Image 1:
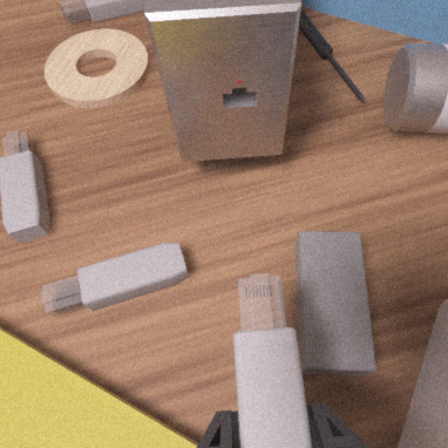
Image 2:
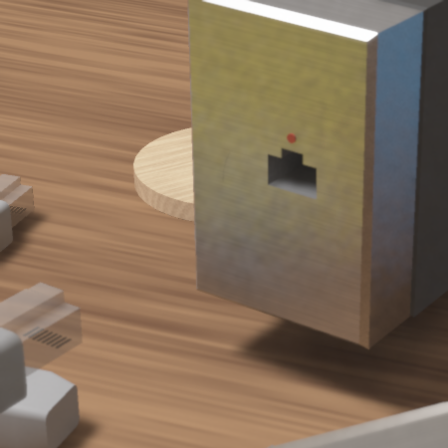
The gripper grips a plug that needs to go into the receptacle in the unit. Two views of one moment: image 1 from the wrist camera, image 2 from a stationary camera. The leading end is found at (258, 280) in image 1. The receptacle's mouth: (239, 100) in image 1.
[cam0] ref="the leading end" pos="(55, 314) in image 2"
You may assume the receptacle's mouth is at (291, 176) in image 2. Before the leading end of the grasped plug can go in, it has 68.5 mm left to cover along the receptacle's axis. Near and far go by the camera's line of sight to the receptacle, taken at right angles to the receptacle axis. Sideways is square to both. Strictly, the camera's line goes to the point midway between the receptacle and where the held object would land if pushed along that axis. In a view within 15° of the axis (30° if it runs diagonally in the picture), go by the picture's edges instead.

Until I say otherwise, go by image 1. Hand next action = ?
It's lined up and straight, so push it straight in.
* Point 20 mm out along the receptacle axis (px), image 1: (244, 143)
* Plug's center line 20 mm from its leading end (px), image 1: (265, 353)
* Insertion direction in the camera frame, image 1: [-0.07, -0.89, 0.45]
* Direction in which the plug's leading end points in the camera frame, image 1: [-0.07, -0.89, 0.45]
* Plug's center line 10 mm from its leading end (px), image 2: (12, 339)
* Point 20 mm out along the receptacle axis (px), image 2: (231, 211)
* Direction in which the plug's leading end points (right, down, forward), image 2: [0.48, -0.38, 0.79]
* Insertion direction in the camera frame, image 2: [0.48, -0.38, 0.79]
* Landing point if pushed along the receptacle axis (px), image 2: (292, 176)
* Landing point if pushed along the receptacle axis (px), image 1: (239, 100)
